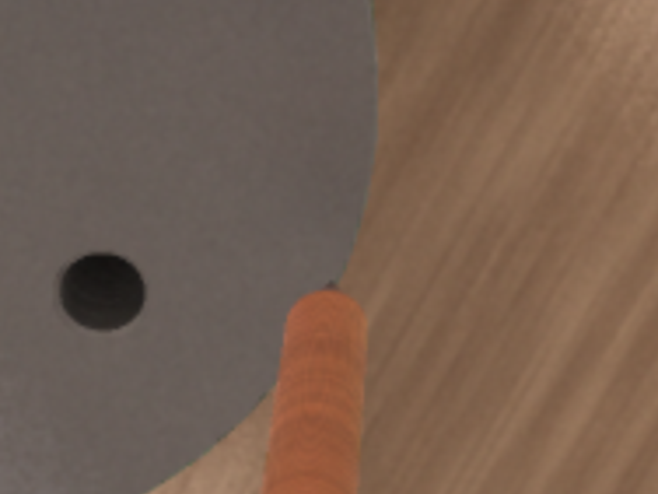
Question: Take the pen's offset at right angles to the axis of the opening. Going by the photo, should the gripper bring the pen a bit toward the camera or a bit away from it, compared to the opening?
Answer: A bit away from the camera, 7 mm.

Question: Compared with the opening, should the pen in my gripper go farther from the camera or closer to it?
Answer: It should go farther from the camera.

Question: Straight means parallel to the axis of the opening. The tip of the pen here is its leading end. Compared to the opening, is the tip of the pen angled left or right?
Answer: Right.

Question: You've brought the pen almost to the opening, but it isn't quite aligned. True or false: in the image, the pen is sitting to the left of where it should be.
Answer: False

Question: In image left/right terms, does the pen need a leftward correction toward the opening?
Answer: Yes

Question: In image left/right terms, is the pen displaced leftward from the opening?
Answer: No

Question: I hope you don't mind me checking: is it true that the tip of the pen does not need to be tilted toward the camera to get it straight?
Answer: No

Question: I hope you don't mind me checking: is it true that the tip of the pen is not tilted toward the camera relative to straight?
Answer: Yes
